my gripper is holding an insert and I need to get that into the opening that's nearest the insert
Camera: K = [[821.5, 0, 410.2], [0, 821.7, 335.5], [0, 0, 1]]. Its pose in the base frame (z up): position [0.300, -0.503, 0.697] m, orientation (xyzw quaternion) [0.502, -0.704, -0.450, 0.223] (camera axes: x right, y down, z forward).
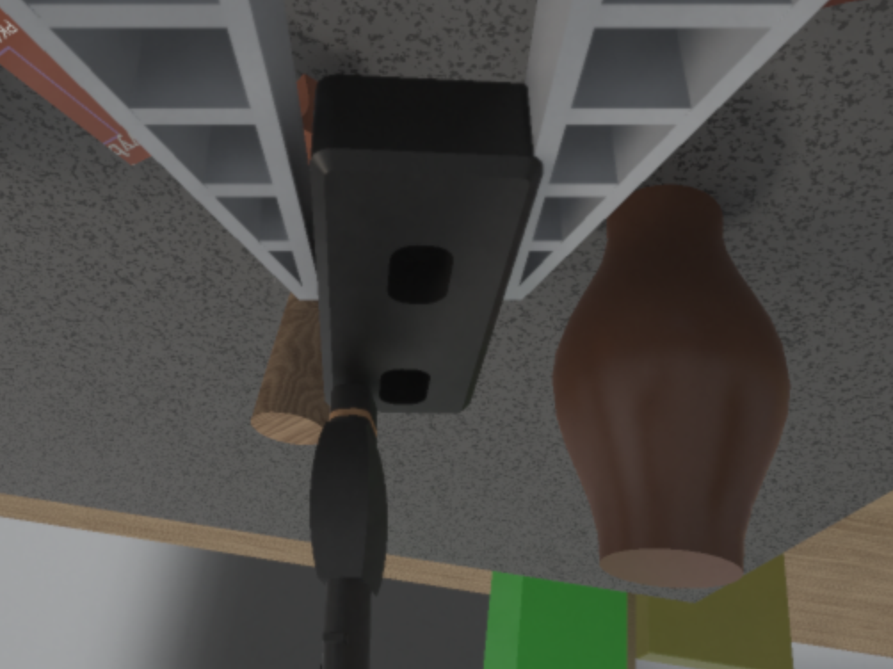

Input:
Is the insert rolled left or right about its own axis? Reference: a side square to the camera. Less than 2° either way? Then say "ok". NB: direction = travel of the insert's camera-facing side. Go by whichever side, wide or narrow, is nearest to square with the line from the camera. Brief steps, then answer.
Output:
Across its leading end, its midline runs from (336, 399) to (373, 397)
Square to the camera, that would run from (336, 398) to (373, 399)
So it's rolled about 11° left
So: left

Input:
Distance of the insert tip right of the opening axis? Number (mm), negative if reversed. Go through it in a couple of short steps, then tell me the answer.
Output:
Leading end at (355, 398), opening at (404, 387)
Gap along the axis ≈ 2.0 mm
Pushed straight in, it lands at (355, 390)
Its miss has a component of 48.8 px left
Scale that way ≈ 4.72 px/mm
Offset = 48.8 / 4.72 = 10.3 mm
So: -10.3

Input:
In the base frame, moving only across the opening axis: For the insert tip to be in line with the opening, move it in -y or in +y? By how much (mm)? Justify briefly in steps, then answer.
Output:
Move right ≈ 10.3 mm, along [-0.43, -0.89, -0.14]
Move away from the camera ≈ -1.7 mm, along [-0.90, 0.44, -0.02]
y: 10.3 × -0.89 + -1.7 × 0.44 = -9.9 mm
So: -y, 9.9 mm

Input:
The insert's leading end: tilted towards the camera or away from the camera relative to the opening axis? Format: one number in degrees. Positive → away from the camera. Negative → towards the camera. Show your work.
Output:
If it were straight, the insert would be seen about 66° from end-on
It's seen about 66° from end-on
Its rear end leans 66 - 66 = 0°
So: 0

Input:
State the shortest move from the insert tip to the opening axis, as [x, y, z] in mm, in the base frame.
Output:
[-3.0, -9.9, -1.4]

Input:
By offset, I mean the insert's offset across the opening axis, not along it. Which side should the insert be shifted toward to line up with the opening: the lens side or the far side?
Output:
the lens side

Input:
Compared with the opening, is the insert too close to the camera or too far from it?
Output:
Too far

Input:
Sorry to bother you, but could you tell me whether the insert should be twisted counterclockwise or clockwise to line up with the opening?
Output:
Clockwise

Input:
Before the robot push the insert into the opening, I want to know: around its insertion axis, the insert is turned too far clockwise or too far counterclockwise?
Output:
Too far counterclockwise
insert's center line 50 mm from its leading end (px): (346, 649)
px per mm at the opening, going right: 4.7
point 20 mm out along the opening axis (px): (404, 478)
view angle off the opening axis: 65°
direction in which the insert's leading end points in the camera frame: [0.00, -0.88, 0.48]
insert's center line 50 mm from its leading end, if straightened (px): (346, 649)
